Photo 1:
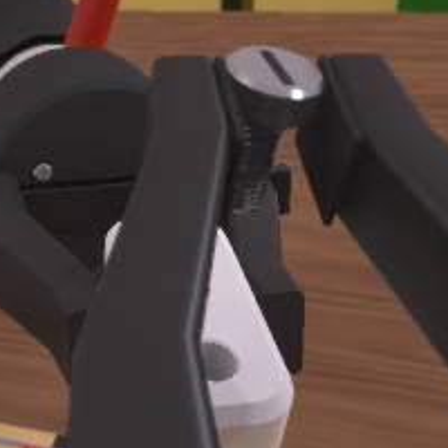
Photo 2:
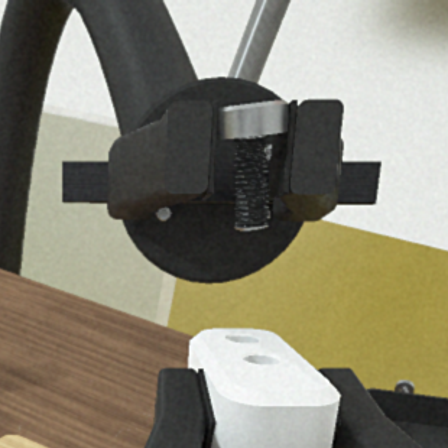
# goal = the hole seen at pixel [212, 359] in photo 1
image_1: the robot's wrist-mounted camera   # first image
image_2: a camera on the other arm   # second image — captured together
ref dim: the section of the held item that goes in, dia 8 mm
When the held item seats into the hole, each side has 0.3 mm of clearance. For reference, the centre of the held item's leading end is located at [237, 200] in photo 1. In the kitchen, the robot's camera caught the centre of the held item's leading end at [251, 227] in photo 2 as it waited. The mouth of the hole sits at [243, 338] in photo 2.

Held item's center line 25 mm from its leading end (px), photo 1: [275, 72]
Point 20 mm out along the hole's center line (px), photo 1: [227, 281]
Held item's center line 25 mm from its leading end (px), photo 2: [251, 109]
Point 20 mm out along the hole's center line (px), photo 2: [251, 262]
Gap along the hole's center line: 29 mm
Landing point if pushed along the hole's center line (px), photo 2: [239, 348]
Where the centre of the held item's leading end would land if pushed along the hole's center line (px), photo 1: [215, 319]
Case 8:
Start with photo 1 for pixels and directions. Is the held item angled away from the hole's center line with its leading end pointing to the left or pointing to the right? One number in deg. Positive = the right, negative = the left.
-5
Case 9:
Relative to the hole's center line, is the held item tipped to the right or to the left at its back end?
Right
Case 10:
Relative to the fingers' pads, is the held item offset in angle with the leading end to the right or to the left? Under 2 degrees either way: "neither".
Left
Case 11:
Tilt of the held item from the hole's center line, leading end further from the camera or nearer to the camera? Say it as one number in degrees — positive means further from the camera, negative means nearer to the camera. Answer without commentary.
-5
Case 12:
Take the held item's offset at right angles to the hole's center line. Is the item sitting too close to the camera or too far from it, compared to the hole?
Too far
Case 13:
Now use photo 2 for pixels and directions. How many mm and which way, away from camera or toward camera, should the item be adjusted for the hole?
10 mm away from the camera.
